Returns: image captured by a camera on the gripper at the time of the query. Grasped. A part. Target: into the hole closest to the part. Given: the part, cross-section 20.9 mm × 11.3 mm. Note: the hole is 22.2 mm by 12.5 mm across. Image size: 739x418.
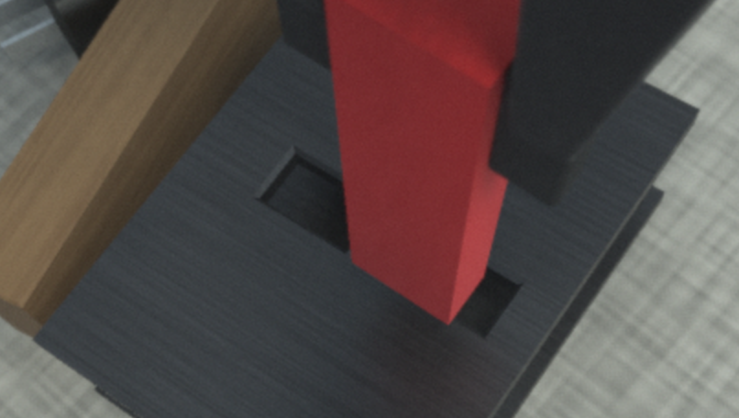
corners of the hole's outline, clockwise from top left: (425, 227), (518, 282), (483, 332), (389, 275)

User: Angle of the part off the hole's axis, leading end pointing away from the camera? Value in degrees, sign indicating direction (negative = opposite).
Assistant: 2
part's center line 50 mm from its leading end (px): (428, 110)
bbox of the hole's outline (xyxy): [389, 227, 518, 332]
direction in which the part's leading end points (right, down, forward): [0.01, 0.24, 0.97]
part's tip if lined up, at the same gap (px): (453, 241)

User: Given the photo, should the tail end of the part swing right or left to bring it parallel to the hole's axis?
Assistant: left

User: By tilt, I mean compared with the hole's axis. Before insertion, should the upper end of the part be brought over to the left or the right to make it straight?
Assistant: left

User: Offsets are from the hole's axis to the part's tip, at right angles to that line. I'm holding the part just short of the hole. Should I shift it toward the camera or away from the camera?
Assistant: I should shift it away from the camera.

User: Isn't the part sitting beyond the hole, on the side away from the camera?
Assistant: No
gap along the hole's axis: 16.1 mm
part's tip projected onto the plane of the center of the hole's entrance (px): (421, 304)
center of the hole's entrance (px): (453, 279)
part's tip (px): (417, 269)
